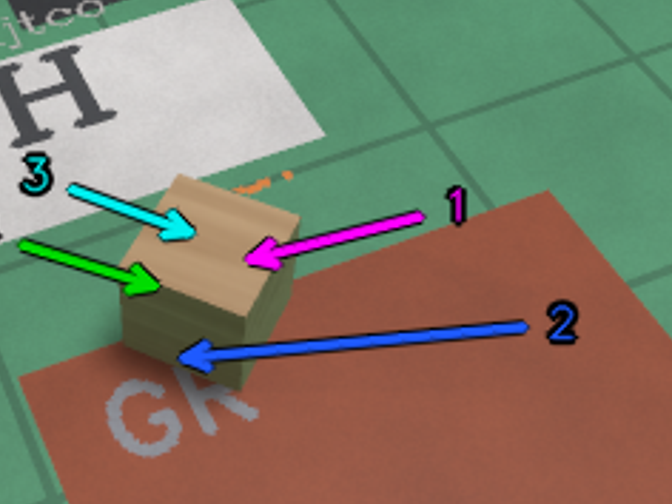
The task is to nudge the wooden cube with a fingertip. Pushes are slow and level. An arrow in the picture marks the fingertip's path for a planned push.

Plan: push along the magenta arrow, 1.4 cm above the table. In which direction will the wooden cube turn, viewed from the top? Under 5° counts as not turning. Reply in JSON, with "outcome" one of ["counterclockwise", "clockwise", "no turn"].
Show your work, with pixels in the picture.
The push goes from (419, 216) to (251, 259).
In the picture, it goes mostly left.
The center of mass is at (209, 283). Projected to the push's height, it's at (209, 272).
The push's line passes through the center of mass.
Pushing left, through the center of mass, slides it with almost no turn.
Answer: {"outcome": "no turn"}
